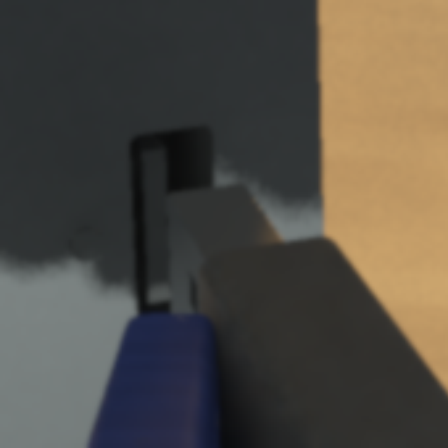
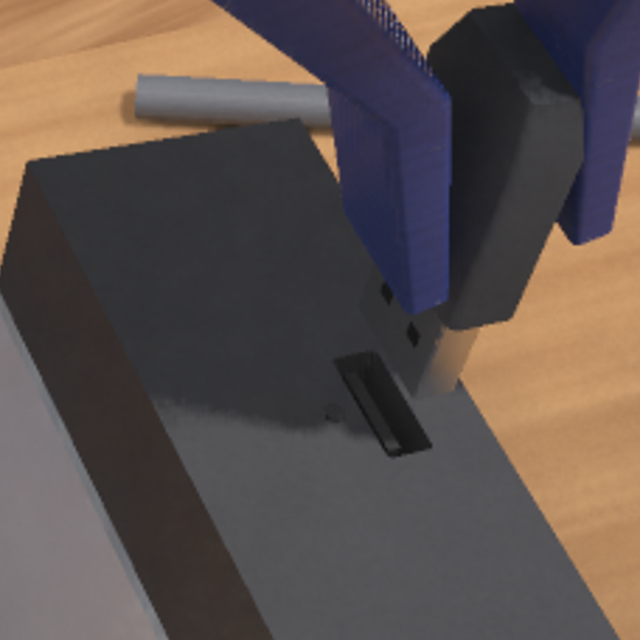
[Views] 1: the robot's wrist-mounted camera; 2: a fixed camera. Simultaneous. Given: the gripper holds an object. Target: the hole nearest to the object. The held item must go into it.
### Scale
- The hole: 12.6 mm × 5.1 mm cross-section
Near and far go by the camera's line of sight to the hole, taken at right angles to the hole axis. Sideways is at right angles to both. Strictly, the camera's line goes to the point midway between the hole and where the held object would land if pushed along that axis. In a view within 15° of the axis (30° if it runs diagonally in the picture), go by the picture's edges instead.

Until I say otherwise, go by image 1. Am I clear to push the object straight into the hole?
Yes. It's lined up and straight, so guide it straight in.
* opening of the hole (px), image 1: [174, 229]
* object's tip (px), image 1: [209, 287]
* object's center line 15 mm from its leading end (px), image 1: [288, 422]
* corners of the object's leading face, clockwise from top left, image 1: [166, 192], [245, 180], [251, 379], [174, 392]
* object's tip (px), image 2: [404, 349]
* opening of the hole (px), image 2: [382, 403]
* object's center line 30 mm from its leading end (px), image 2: [497, 121]
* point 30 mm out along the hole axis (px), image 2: [471, 183]
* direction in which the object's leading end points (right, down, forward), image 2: [-0.27, 0.73, 0.63]
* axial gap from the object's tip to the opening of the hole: 7.8 mm
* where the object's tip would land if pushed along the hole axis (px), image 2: [382, 403]
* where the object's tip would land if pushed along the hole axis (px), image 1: [175, 229]
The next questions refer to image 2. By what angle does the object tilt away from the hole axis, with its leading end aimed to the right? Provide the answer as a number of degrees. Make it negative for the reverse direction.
0
